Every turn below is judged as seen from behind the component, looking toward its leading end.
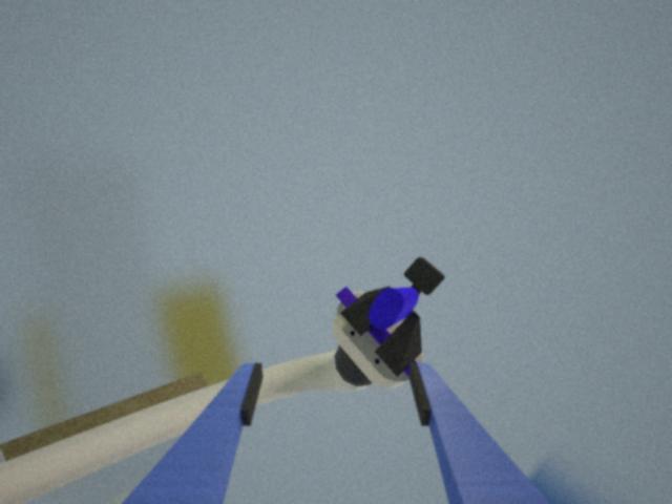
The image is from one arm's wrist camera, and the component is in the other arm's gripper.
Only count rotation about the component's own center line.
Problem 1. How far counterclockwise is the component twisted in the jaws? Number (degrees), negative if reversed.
-14.1
